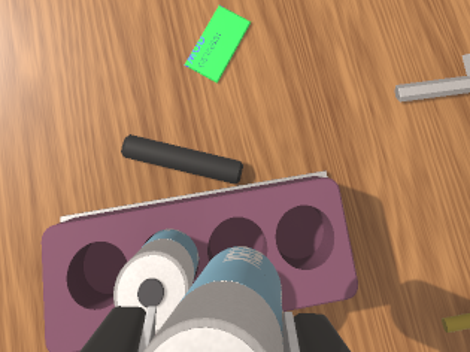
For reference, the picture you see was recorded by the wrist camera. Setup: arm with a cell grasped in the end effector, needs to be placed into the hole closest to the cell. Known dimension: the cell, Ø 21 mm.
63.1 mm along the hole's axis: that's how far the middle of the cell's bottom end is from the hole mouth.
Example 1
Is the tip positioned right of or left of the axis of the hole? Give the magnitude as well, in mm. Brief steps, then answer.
Tip at [240, 291], hole at [237, 249]
Gap along the axis ≈ 63.1 mm
Pushed straight in, it lands at [235, 251]
Its miss has a component of 1.7 px left
Scale that way ≈ 2.72 px/mm
Offset = 1.7 / 2.72 = 0.6 mm
Final answer: 0.6 mm left
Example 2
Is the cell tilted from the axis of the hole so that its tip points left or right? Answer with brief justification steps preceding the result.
Tip at [240, 291]
30 mm back along its center line: [230, 324]
If it were straight, that would be at [244, 327]
The difference has a component of 14.1 px left
At about 5.01 px/mm, that's 14.1 / 5.01 = 2.8 mm
Its back end leans asin(2.8 / 30) = 5° that way, so its tip points right
Final answer: Right
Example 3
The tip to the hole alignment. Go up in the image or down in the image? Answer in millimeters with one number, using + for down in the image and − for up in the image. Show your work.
Tip at [240, 291], hole at [237, 249]
Gap along the axis ≈ 63.1 mm
Pushed straight in, it lands at [235, 251]
Its miss has a component of 2.0 px down in the image
Scale that way ≈ 2.99 px/mm
Offset = 2.0 / 2.99 = 0.7 mm
Final answer: -0.7
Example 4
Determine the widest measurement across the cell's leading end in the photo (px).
93
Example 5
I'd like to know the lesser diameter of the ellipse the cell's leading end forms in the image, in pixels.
82
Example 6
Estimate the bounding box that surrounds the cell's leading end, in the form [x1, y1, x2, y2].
[199, 246, 281, 339]
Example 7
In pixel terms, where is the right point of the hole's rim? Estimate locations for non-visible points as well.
[267, 249]
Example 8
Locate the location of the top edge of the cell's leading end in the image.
[240, 246]
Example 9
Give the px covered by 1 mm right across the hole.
2.7
